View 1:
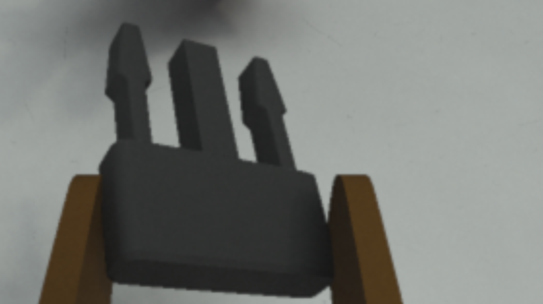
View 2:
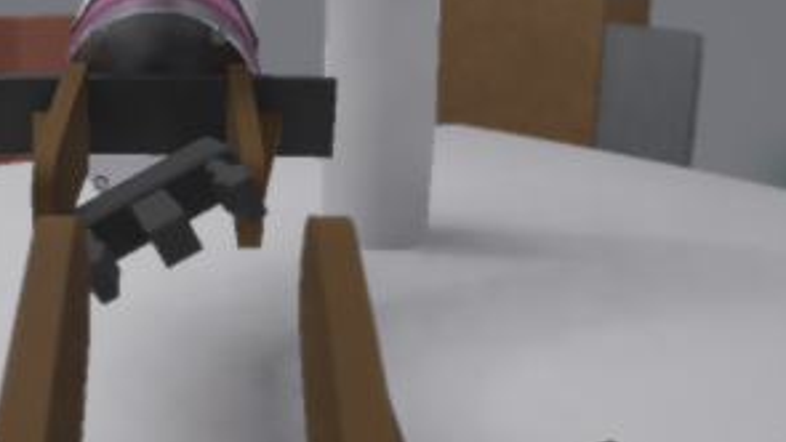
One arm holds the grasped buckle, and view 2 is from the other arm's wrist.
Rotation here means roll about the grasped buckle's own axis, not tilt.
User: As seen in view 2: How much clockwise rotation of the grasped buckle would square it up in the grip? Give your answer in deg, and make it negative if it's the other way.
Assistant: +28

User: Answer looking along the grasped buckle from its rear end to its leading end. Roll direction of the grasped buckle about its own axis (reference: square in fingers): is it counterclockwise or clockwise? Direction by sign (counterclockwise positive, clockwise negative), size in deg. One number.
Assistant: -28

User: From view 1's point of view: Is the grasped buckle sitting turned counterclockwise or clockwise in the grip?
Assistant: clockwise
